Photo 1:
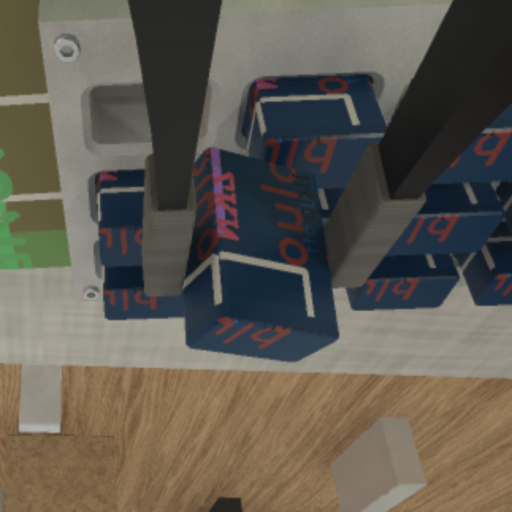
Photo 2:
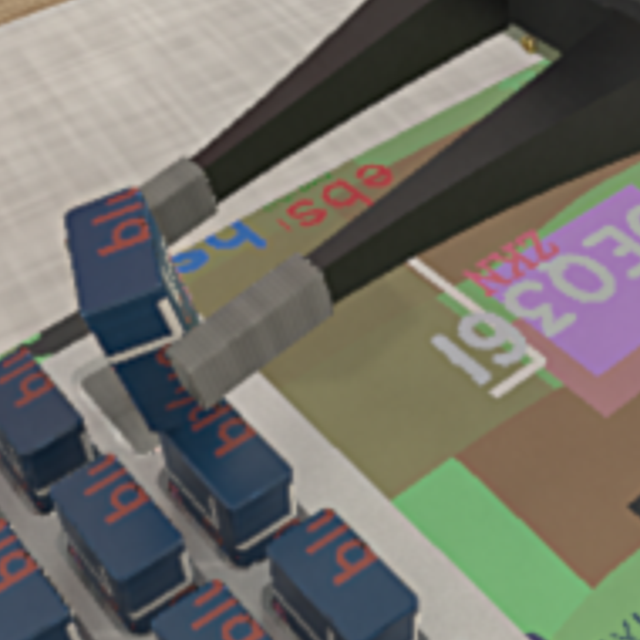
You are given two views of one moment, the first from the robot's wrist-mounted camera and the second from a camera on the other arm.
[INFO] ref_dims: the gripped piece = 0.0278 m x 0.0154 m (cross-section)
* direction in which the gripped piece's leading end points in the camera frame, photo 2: [0.23, 0.53, 0.82]

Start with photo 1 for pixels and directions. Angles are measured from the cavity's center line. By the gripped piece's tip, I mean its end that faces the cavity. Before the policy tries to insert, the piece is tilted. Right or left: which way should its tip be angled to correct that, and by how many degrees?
Left, 3 degrees

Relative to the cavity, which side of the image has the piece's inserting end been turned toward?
Right
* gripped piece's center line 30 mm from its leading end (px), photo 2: (125, 277)
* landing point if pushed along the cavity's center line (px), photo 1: (232, 111)
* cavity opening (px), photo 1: (150, 119)

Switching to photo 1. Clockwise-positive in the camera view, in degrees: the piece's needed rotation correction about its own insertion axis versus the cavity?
-23°

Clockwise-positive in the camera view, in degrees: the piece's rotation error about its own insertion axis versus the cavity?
23°

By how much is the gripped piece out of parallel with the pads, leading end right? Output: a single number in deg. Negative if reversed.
1
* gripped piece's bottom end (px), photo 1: (245, 180)
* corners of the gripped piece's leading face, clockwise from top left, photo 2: (131, 335), (195, 312), (221, 410), (153, 434)
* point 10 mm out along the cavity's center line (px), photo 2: (130, 365)

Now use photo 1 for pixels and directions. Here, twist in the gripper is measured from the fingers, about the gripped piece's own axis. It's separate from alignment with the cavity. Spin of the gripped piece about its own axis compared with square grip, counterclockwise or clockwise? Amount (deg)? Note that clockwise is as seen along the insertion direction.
clockwise, 23°
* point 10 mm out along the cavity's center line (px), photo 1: (152, 147)
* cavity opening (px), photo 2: (137, 395)

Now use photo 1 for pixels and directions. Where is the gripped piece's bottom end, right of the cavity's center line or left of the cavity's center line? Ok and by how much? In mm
right, 19.5 mm

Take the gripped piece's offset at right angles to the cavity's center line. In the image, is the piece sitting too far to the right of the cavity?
Yes
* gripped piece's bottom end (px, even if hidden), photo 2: (174, 371)

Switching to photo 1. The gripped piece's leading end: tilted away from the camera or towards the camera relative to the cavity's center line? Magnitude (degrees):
towards, 10°

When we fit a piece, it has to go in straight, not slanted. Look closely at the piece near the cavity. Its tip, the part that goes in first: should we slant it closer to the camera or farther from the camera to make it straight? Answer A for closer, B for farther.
B
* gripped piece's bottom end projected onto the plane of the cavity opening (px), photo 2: (190, 444)
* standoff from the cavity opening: 23.5 mm
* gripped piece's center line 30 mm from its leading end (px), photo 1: (258, 303)
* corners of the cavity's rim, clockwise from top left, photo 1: (88, 91), (214, 86), (207, 145), (92, 150)
